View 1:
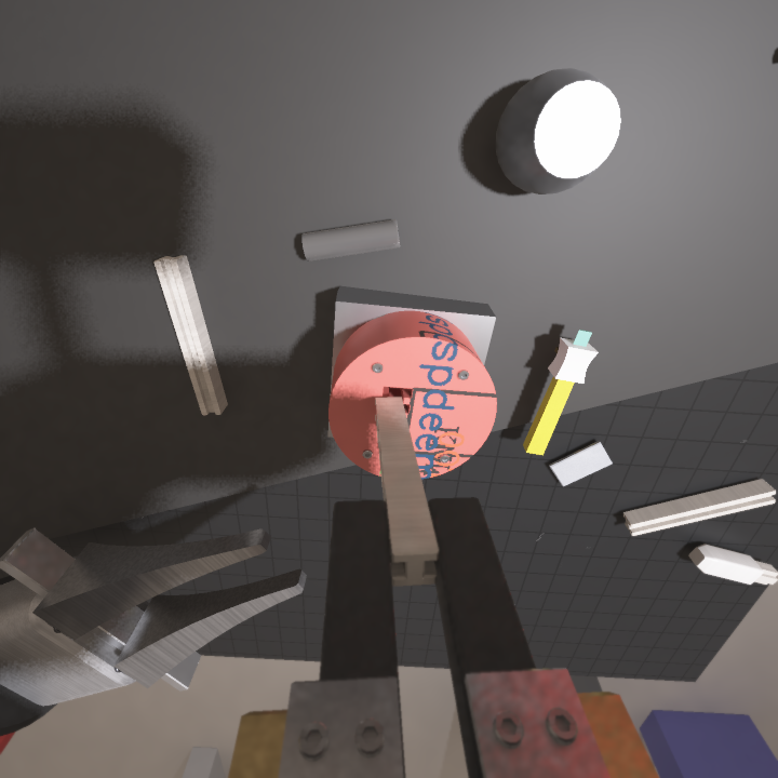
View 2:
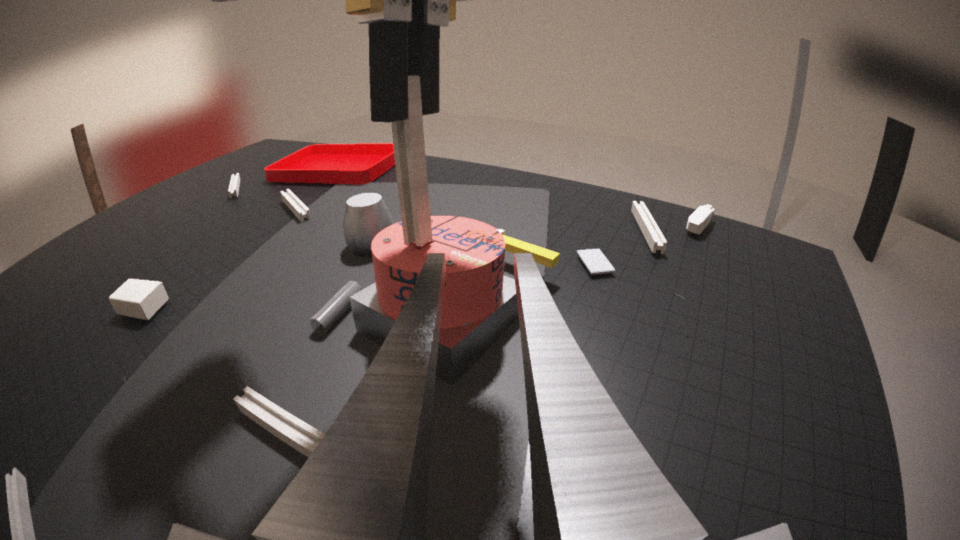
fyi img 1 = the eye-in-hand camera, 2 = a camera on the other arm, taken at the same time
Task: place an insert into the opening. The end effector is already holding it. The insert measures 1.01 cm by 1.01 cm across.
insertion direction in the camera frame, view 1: [-0.05, -0.49, 0.87]

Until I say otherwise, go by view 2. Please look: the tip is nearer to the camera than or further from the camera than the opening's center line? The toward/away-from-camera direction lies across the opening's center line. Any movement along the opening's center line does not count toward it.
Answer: nearer

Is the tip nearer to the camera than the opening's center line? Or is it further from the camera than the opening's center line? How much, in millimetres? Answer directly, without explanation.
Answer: 3.9 mm nearer

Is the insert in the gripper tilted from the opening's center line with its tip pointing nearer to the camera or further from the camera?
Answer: nearer

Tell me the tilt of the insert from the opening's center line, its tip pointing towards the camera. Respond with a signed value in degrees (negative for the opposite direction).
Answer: 4.0
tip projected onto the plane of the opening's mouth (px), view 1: (388, 405)

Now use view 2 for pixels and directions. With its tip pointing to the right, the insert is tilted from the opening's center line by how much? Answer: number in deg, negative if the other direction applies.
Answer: 3.3

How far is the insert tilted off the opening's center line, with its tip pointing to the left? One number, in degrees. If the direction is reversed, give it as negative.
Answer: -3.3
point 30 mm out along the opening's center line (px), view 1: (402, 446)
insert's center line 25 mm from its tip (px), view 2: (413, 192)
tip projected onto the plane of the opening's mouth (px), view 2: (418, 245)
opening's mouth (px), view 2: (418, 242)
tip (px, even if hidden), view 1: (388, 408)
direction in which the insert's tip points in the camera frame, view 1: [-0.08, -0.41, 0.91]
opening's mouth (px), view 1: (396, 400)
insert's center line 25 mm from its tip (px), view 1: (393, 441)
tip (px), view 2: (418, 242)

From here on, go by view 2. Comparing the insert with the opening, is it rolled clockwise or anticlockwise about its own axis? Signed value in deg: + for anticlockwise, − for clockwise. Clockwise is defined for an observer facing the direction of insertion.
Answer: 6.0

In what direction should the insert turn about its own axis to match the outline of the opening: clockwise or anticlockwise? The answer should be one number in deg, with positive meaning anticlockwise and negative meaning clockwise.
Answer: -6.0

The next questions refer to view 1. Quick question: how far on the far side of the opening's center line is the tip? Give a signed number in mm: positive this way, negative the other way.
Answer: 1.9

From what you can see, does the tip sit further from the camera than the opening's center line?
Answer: yes
